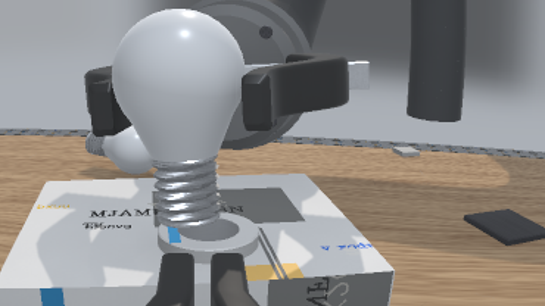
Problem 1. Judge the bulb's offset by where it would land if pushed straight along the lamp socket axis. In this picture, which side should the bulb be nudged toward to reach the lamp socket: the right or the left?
It should be nudged toward the right.
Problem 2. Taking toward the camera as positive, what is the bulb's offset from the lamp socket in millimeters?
12.5 mm
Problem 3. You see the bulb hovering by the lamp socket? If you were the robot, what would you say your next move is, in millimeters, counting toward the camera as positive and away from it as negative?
-12.5 mm
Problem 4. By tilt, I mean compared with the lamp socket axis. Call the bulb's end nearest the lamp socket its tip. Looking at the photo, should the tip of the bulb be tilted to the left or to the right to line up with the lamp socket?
To the left.
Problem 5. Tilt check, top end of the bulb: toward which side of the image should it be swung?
Right
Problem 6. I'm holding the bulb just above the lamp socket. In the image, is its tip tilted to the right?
Yes
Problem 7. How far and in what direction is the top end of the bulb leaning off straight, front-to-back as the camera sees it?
3° away from the camera
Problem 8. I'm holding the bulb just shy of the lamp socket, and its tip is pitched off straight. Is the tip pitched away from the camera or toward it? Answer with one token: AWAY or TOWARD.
TOWARD
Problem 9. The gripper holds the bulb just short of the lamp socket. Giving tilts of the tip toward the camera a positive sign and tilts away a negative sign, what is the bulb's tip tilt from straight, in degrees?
+3°
